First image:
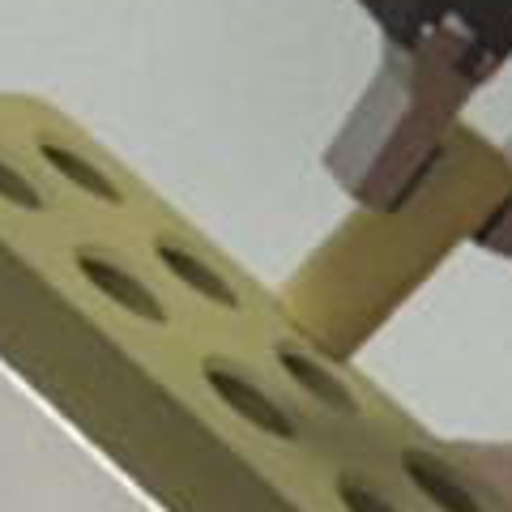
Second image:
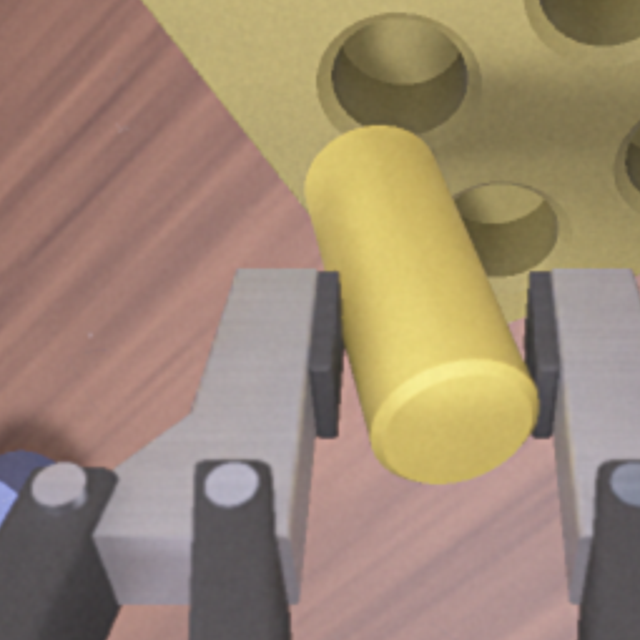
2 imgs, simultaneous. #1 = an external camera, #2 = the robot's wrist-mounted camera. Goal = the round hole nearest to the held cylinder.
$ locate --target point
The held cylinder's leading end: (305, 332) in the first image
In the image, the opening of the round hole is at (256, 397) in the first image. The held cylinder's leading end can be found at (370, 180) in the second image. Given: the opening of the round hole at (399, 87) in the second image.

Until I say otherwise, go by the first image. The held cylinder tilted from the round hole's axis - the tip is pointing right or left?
left
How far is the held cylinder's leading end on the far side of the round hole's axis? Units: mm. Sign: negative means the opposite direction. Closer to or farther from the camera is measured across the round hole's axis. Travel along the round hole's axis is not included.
-5.0
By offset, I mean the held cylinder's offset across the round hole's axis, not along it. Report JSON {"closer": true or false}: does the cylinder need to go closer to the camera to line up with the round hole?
{"closer": false}
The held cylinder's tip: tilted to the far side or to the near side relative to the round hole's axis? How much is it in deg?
12 degrees to the near side
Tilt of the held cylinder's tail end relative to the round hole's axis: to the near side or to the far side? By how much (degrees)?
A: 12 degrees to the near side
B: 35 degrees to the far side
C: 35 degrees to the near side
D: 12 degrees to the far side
D
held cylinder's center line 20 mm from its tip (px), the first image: (384, 249)
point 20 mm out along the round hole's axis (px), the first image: (319, 311)
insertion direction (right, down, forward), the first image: [-0.56, 0.78, 0.28]
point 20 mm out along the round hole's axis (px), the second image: (395, 172)
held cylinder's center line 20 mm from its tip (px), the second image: (403, 272)
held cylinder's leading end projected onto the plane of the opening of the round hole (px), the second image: (375, 108)
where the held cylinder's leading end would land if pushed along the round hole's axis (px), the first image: (251, 406)
